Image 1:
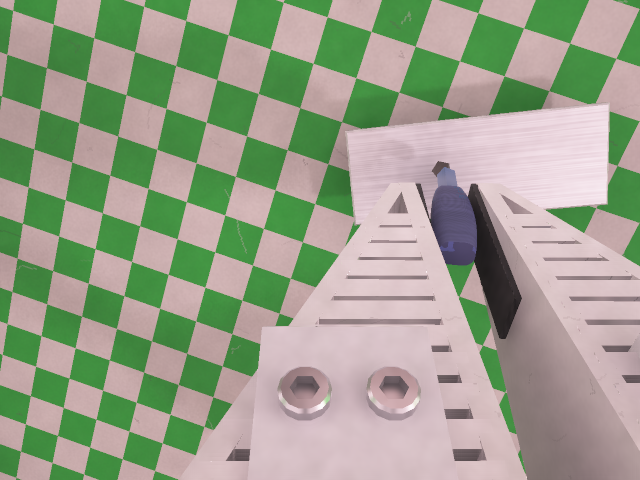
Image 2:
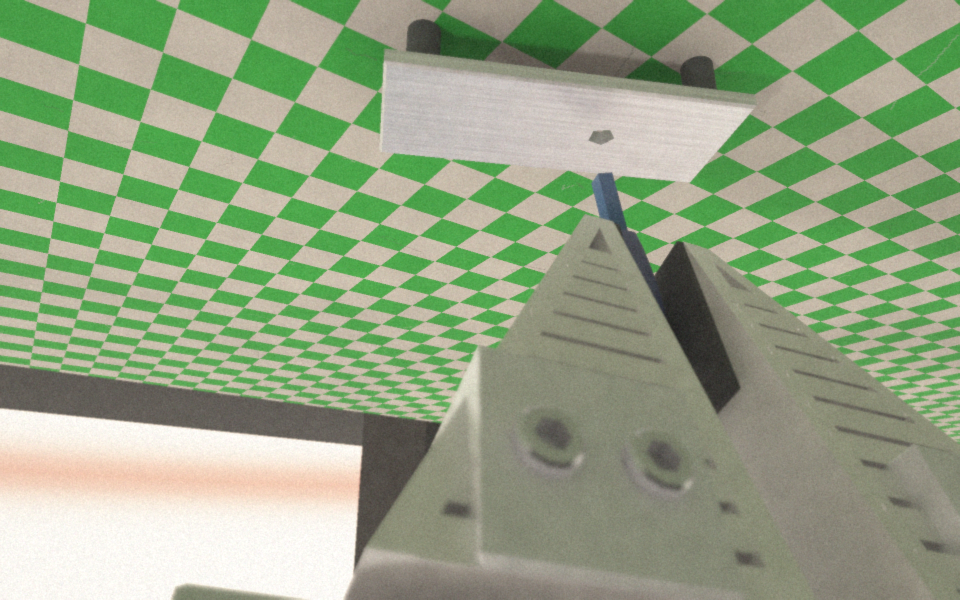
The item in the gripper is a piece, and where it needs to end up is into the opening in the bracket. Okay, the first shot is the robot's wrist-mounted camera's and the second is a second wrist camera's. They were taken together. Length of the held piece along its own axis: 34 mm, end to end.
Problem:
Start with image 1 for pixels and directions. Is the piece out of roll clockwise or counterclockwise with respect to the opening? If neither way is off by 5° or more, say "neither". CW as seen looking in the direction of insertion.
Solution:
clockwise
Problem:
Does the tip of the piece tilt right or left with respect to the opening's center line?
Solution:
right
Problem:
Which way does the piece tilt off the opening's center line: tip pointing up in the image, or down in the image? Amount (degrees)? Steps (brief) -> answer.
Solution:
Tip at (446, 175)
30 mm back along its center line: (455, 240)
If it were straight, that would be at (469, 205)
The difference has a component of 36.6 px down in the image
At about 6.47 px/mm, that's 36.6 / 6.47 = 5.7 mm
Its back end leans asin(5.7 / 30) = 11° that way, so its tip points up in the image
=> up, 11°
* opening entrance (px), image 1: (441, 170)
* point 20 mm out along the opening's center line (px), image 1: (453, 185)
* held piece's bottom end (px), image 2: (603, 179)
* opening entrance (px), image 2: (601, 137)
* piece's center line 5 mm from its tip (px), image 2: (609, 204)
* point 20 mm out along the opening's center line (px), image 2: (610, 252)
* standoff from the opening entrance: 7.7 mm
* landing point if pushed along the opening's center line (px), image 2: (600, 137)
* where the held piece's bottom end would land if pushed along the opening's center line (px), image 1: (442, 169)
